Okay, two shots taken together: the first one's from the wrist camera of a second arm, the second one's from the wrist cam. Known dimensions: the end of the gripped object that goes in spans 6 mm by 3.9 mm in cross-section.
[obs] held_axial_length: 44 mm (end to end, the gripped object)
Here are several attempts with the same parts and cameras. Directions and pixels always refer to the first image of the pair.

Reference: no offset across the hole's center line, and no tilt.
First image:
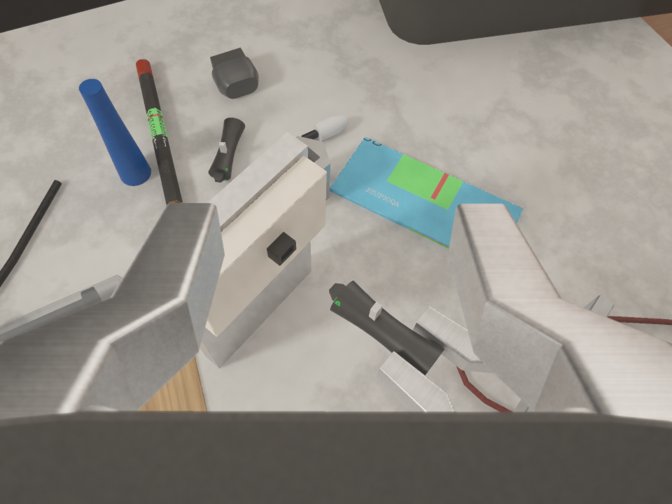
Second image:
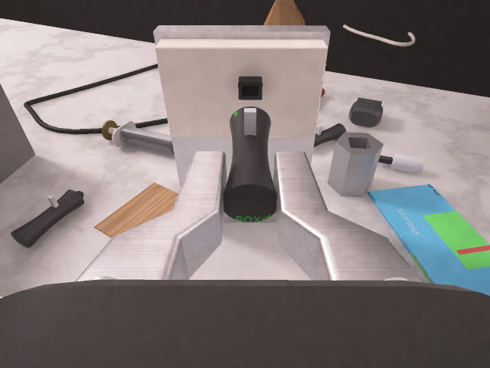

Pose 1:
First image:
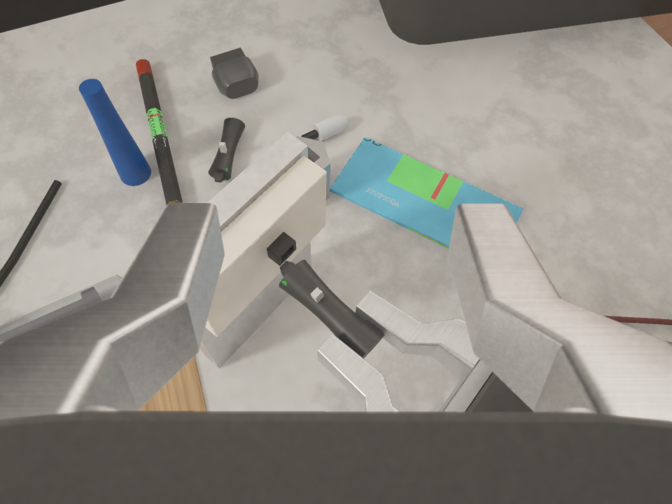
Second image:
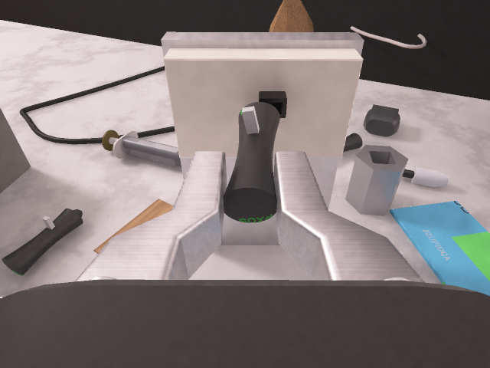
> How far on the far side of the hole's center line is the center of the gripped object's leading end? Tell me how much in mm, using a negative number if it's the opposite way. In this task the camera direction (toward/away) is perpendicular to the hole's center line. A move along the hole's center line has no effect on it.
-1
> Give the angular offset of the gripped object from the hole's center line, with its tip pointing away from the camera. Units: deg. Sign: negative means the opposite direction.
-2.2
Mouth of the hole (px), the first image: (287, 253)

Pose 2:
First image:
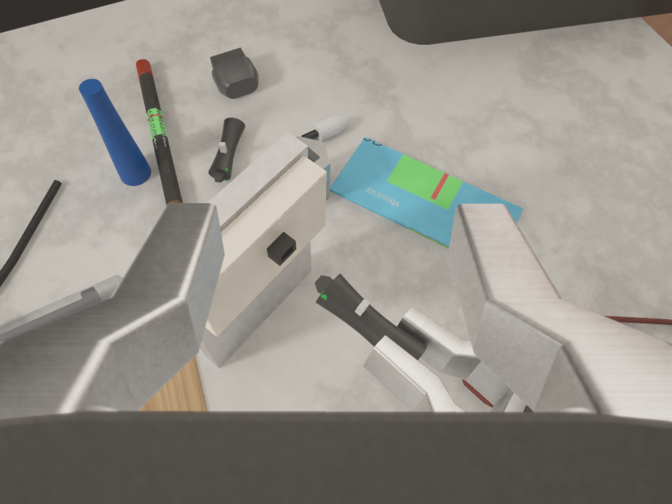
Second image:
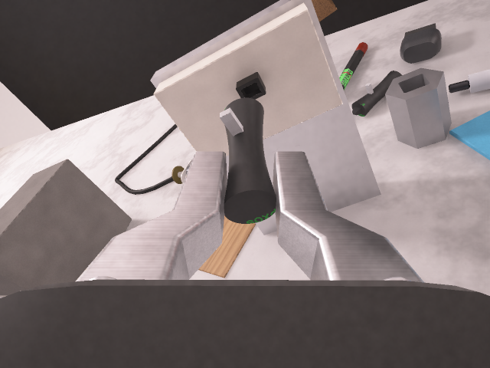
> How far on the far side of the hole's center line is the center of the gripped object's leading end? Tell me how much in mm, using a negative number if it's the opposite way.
-3
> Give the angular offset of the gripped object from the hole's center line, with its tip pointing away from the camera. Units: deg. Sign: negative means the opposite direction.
-7.2
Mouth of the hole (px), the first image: (287, 253)

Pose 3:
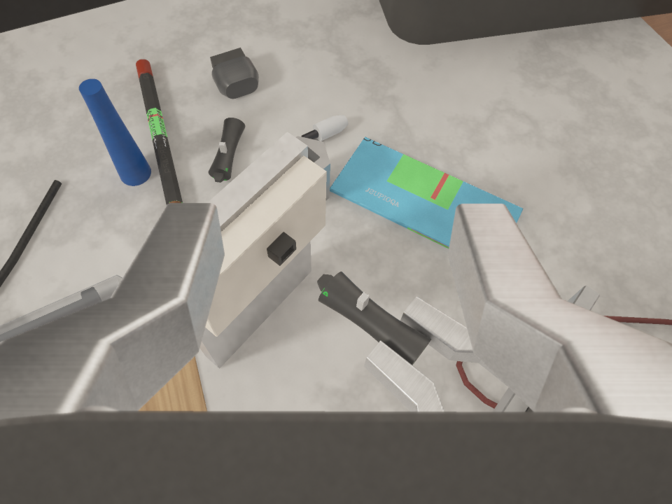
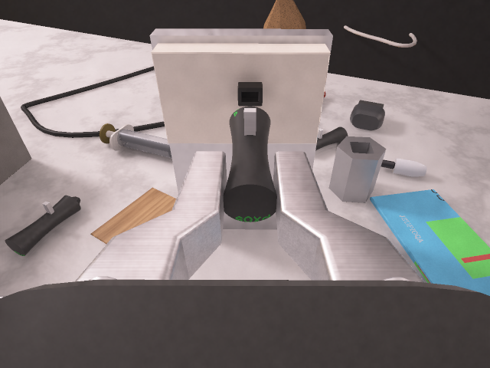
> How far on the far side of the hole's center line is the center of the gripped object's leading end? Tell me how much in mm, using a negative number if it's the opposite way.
0
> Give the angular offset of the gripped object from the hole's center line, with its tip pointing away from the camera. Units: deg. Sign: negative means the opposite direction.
-0.2
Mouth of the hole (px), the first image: (287, 253)

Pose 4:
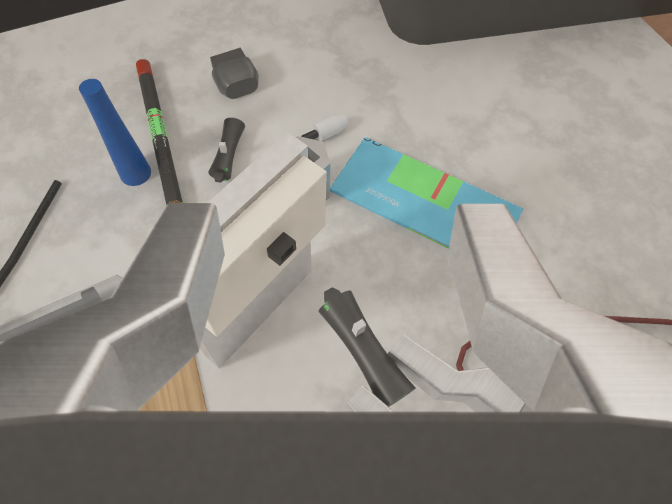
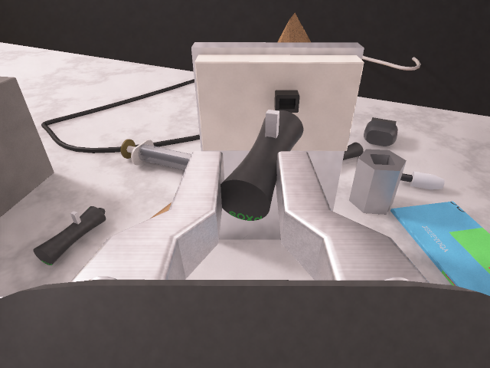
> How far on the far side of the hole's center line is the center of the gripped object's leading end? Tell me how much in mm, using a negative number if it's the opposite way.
-3
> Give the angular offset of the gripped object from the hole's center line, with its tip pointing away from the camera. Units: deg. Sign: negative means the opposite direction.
3.9
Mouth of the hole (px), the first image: (287, 253)
